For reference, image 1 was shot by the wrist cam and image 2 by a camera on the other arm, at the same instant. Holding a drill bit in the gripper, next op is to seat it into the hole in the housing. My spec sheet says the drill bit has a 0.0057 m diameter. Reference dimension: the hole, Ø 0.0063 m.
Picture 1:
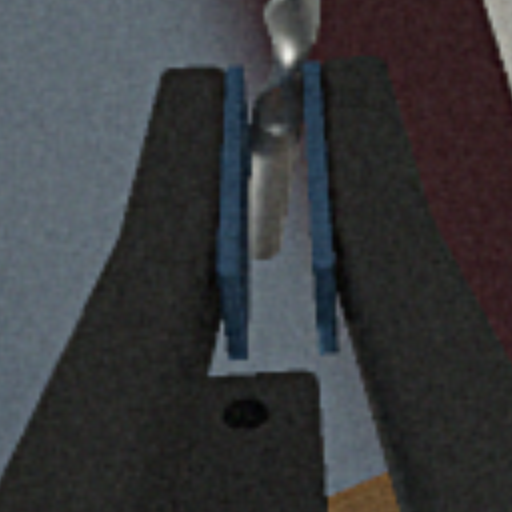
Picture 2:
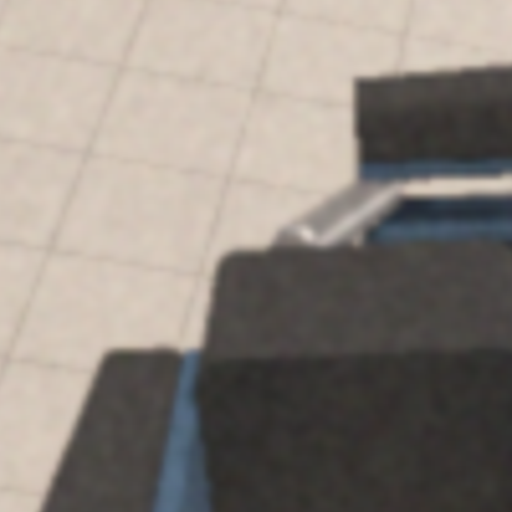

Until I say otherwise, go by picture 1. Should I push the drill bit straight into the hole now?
No. Tilt the drill bit's tail end 7° left and 21° farther from the camera, pivoting on its leading end. Move the drill bit 4.2 mm left and 2.1 mm closer to the camera. Then guide it straight in.
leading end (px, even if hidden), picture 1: [259, 244]
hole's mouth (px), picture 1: [245, 411]
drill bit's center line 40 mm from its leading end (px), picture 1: [289, 32]
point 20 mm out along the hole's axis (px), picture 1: [232, 298]
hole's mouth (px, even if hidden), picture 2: [305, 339]
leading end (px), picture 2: [294, 252]
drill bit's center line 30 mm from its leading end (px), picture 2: [390, 183]
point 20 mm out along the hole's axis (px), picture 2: [312, 244]
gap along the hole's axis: 26.6 mm
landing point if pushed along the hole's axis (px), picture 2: [282, 377]
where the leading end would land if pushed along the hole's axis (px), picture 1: [274, 396]
